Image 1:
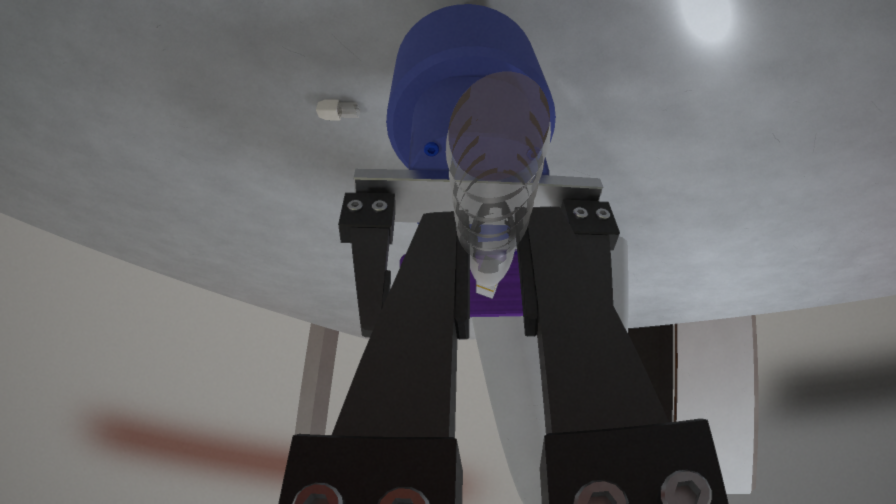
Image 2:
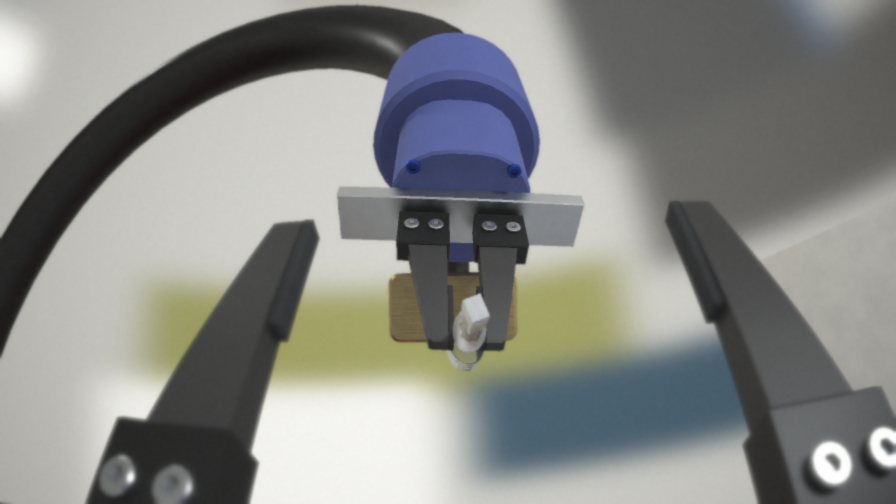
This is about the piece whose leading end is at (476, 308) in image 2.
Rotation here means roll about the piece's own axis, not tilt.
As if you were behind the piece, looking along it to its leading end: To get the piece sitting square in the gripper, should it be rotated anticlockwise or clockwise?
anticlockwise
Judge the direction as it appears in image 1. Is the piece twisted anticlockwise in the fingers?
no
